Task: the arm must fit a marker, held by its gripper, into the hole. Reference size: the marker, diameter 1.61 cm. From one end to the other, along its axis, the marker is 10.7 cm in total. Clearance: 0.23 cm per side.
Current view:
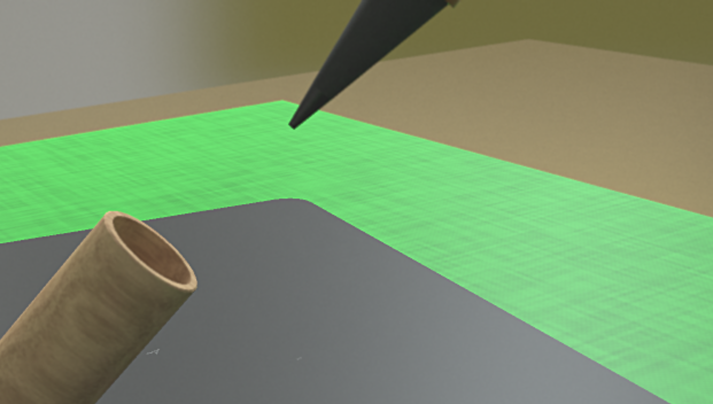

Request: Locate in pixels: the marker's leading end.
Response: (291, 126)
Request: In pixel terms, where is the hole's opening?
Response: (152, 249)
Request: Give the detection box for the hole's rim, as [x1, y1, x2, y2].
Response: [112, 215, 191, 284]
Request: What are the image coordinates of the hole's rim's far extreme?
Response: (162, 239)
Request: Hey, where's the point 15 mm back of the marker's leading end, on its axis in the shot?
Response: (344, 64)
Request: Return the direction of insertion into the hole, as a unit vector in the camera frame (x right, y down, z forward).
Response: [-0.65, 0.72, 0.26]
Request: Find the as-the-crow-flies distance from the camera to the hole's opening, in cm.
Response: 23.6 cm
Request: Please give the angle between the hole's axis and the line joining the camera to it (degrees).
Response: 72.3
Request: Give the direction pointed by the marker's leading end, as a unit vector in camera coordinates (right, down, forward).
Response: [-0.64, 0.72, 0.26]
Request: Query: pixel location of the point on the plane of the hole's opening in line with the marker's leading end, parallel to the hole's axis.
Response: (156, 282)
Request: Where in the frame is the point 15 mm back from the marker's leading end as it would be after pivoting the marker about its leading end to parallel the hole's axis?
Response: (345, 64)
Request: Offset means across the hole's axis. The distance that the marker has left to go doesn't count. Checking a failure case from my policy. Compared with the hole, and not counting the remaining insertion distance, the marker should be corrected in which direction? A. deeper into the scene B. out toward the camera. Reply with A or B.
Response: A
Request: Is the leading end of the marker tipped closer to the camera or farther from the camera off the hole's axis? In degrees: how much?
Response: 0.1° farther
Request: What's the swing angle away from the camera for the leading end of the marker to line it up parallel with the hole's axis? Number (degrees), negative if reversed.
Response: -0.1
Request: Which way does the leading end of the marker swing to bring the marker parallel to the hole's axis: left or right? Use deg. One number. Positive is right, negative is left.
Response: -0.1
